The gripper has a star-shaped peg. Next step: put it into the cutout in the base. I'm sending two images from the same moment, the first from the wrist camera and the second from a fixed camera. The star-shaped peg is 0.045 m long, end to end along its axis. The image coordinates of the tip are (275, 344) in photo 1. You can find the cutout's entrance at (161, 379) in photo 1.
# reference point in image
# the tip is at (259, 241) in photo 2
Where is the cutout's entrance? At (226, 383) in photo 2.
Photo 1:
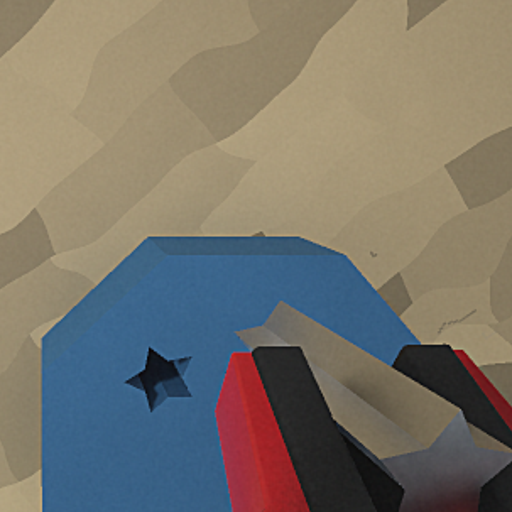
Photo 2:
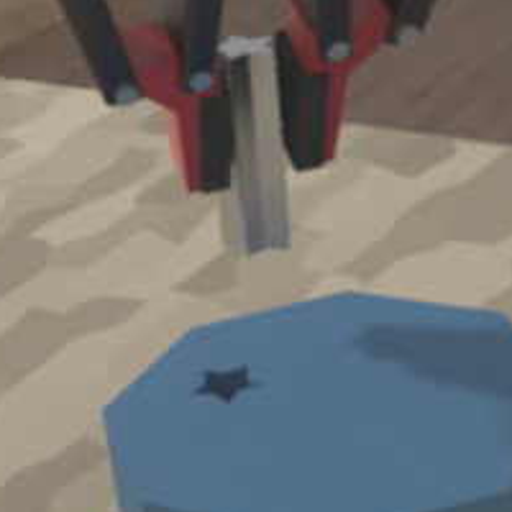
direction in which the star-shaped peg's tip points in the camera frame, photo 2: [0.10, 0.94, 0.32]

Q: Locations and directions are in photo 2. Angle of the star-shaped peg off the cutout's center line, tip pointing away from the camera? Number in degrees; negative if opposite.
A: -1

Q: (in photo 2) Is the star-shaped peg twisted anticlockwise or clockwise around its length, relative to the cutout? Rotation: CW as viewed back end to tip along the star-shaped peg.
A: clockwise

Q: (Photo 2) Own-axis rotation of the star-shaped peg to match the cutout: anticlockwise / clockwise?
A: anticlockwise
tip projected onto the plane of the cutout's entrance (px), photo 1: (236, 309)

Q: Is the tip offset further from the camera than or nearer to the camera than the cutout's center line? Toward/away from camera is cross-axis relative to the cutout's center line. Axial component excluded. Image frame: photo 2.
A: further

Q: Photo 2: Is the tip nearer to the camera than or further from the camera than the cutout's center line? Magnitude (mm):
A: 19 mm further
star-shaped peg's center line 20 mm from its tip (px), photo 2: (252, 156)
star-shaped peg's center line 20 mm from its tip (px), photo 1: (331, 388)
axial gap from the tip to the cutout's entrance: 23 mm
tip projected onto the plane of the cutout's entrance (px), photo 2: (272, 334)
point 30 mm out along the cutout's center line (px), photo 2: (207, 256)
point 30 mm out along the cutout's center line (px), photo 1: (194, 444)
